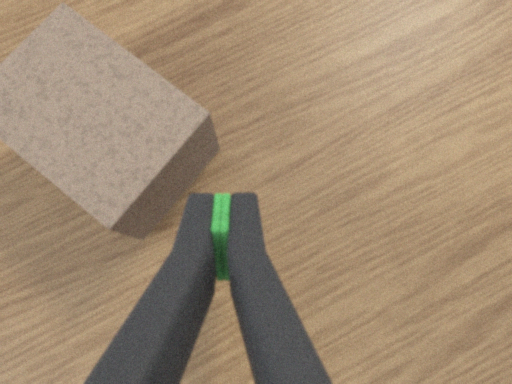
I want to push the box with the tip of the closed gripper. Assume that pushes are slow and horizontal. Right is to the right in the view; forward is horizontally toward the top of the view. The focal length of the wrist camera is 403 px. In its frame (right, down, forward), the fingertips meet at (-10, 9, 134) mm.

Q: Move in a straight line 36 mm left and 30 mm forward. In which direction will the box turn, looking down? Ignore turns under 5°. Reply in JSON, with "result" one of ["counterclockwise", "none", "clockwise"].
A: {"result": "none"}

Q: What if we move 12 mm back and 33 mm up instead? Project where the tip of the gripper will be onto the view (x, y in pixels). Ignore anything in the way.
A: (214, 249)
